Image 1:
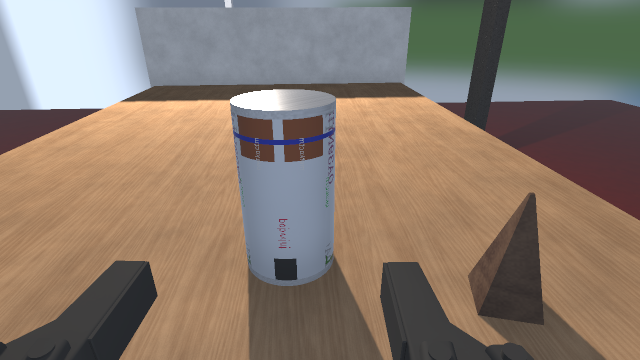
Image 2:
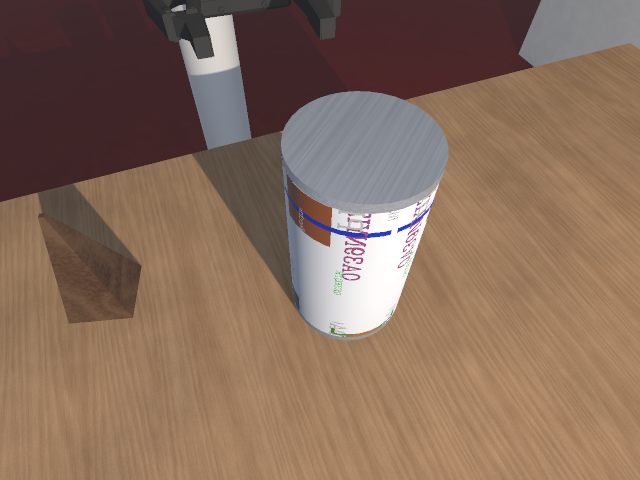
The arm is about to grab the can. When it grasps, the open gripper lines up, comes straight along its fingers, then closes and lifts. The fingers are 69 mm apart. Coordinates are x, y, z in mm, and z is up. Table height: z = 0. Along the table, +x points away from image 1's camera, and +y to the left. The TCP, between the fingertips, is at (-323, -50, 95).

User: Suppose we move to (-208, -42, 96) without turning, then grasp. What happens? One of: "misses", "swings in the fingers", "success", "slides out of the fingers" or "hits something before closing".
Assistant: slides out of the fingers
